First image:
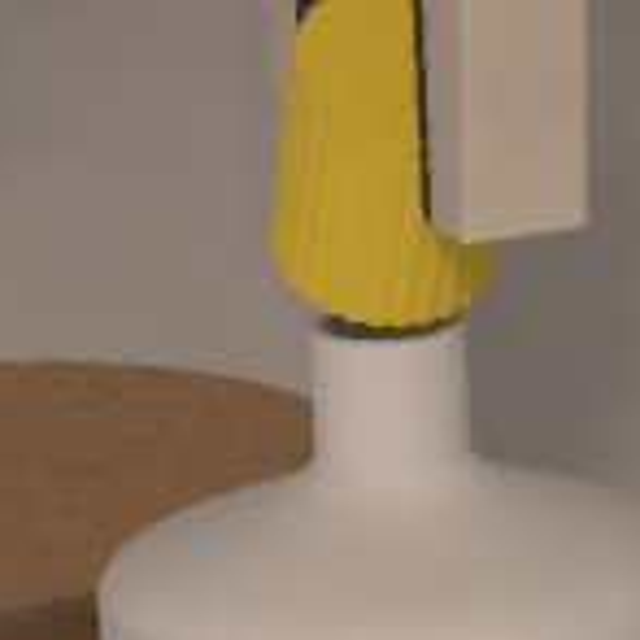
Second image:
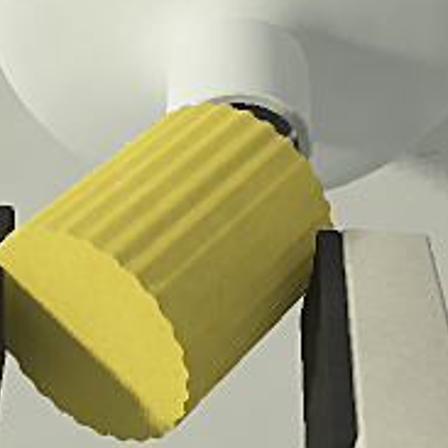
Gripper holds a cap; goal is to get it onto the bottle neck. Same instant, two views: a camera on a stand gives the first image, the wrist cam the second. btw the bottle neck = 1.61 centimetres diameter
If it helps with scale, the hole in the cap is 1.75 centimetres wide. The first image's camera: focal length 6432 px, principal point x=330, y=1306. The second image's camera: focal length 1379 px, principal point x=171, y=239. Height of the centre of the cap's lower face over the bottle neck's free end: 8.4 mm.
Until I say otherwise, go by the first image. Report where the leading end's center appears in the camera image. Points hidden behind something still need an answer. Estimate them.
x=383, y=242

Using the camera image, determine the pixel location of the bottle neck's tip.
x=386, y=322

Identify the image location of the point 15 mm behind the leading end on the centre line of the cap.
x=399, y=136

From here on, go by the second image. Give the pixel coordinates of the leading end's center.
x=235, y=203

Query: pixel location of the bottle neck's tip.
x=238, y=151

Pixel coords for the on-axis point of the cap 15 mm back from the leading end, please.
x=152, y=277

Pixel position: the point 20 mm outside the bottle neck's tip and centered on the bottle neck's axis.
x=238, y=282

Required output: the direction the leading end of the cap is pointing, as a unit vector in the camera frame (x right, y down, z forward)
[0.57, -0.50, 0.65]

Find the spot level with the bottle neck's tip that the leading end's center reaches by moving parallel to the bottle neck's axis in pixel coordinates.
x=236, y=151

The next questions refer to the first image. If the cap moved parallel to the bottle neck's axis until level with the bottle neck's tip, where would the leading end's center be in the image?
x=387, y=323

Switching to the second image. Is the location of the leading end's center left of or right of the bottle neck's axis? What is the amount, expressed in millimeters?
0 mm

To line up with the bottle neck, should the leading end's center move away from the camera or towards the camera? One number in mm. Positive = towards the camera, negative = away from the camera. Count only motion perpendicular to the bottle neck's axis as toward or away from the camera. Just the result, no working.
0

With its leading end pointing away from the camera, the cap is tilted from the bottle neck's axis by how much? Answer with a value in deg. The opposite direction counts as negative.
7

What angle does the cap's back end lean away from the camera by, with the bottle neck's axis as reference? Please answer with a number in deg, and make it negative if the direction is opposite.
-7

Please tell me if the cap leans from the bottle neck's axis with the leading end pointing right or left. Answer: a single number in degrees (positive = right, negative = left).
32

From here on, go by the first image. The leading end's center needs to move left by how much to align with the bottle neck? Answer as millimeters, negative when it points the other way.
0
